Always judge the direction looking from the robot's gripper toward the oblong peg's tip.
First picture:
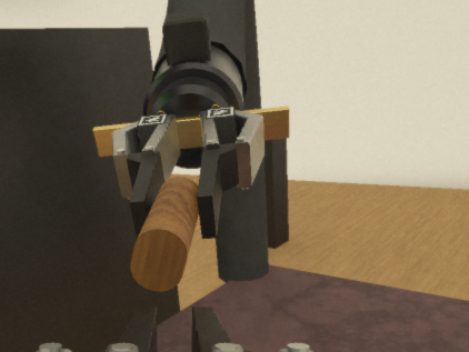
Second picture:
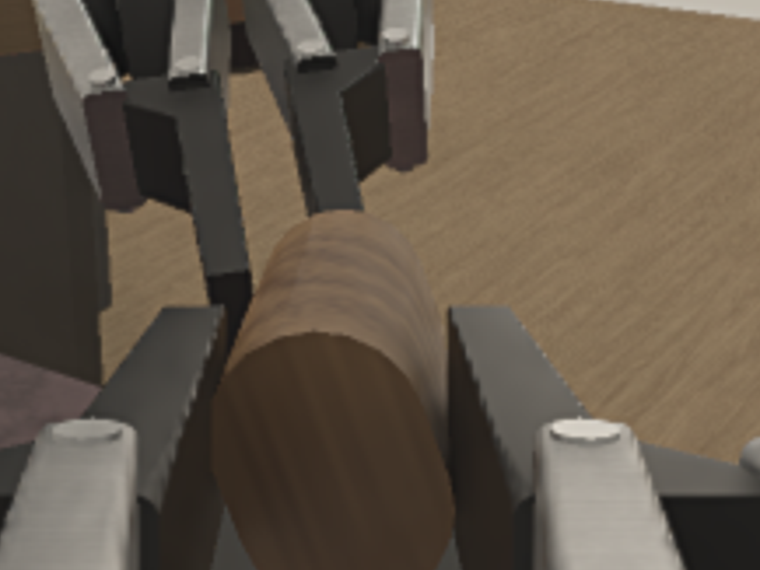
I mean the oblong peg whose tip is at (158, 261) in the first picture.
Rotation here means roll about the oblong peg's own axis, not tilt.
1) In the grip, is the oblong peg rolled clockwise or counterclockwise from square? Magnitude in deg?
counterclockwise, 20 degrees
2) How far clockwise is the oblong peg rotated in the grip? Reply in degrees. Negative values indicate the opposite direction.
-20
